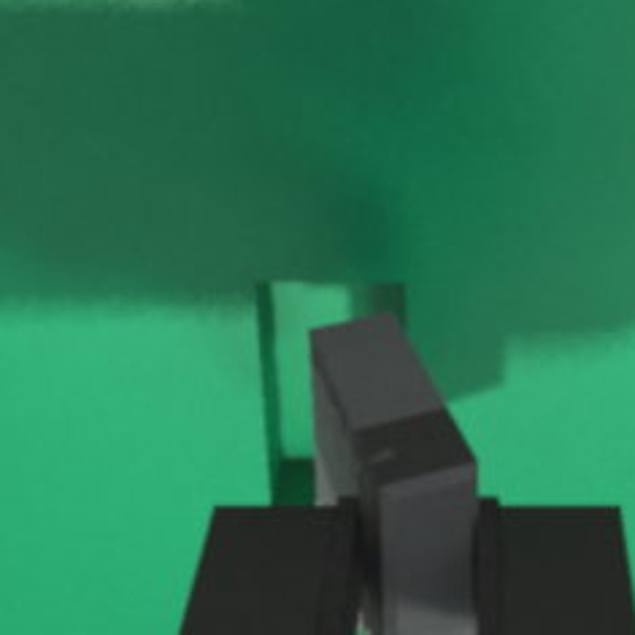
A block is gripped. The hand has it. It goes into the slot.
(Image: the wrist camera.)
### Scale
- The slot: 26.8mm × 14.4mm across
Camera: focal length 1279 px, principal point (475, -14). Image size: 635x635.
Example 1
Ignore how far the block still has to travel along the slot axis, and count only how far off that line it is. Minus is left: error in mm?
1.7 mm

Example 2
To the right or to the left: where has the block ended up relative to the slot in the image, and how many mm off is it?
To the right, 1.7 mm

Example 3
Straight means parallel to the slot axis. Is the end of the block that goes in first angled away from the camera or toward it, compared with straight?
away

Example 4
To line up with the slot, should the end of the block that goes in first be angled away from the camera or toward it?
toward

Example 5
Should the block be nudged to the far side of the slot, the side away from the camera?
Yes

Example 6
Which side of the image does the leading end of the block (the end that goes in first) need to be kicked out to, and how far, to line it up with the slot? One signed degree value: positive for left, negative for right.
-21°
